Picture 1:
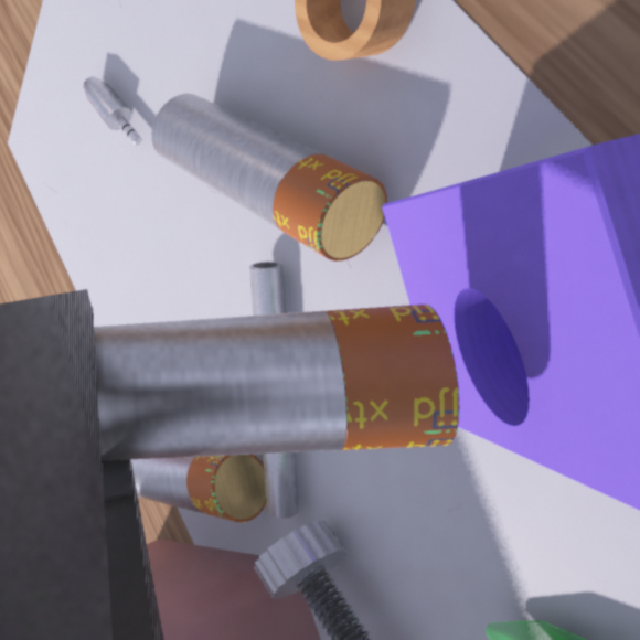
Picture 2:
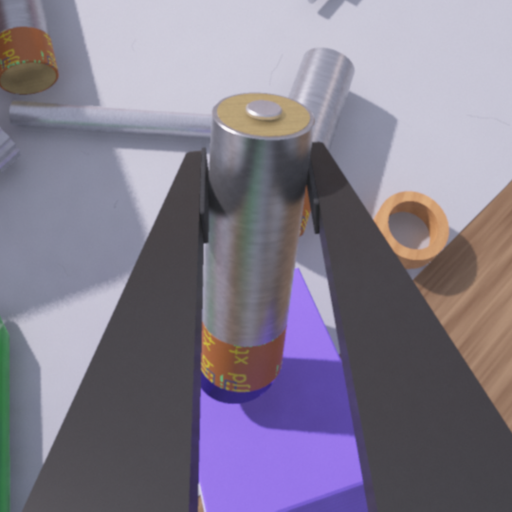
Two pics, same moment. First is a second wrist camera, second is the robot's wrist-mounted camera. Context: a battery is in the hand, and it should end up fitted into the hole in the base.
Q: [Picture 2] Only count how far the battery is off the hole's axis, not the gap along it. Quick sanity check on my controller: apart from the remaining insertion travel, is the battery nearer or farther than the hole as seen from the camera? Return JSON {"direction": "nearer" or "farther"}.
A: {"direction": "nearer"}

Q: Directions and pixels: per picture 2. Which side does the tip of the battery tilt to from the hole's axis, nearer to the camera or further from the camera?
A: nearer

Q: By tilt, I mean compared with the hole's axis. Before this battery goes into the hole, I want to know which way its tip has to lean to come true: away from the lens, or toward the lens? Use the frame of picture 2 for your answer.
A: Away from the lens

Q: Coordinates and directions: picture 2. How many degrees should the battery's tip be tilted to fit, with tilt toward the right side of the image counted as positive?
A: 8.7°

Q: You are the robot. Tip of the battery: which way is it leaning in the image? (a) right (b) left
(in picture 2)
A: b
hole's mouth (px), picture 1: [488, 355]
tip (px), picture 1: [436, 373]
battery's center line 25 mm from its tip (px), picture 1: [267, 382]
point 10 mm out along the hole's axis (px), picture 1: [425, 370]
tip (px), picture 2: [240, 359]
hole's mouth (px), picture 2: [237, 367]
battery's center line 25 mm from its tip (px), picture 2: [247, 283]
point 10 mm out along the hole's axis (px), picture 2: [234, 343]
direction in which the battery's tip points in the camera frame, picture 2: [-0.11, 0.87, 0.48]
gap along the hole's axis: 10 mm
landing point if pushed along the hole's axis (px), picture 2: [243, 384]
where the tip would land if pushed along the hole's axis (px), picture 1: [504, 357]
